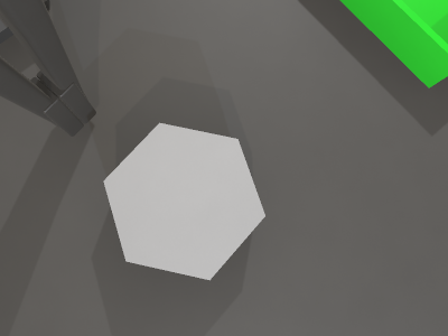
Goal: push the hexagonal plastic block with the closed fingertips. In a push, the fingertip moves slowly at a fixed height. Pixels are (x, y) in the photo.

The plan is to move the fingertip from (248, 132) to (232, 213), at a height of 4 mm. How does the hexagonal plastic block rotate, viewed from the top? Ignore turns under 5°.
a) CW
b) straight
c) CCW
a

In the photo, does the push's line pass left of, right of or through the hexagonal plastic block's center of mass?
Right of it

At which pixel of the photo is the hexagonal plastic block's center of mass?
(184, 201)

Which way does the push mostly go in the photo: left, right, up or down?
down
